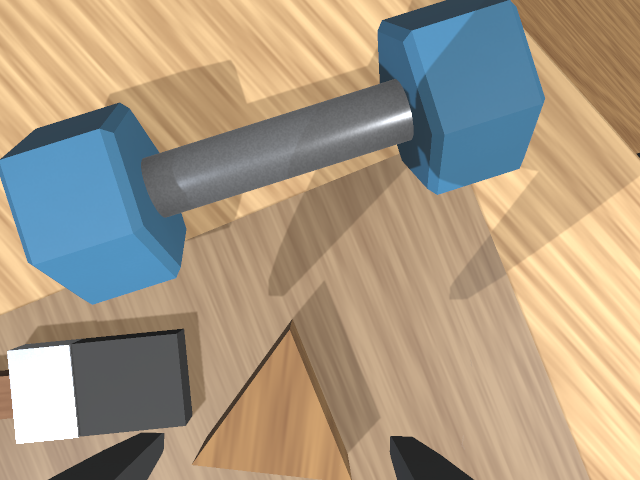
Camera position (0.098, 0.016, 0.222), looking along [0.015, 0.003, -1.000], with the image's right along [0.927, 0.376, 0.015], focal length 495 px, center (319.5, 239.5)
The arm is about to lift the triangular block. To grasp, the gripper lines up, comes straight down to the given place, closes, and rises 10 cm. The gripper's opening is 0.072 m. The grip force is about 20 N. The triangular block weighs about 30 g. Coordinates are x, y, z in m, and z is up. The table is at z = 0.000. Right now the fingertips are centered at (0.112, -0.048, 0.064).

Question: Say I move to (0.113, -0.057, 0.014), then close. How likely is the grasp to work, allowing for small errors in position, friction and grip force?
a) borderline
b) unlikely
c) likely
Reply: a

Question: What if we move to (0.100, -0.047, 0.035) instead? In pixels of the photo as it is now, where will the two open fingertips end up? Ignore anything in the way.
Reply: (159, 392) and (349, 395)

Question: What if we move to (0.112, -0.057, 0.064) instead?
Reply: (154, 466) and (379, 469)

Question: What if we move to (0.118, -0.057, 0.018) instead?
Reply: (203, 420) and (377, 423)
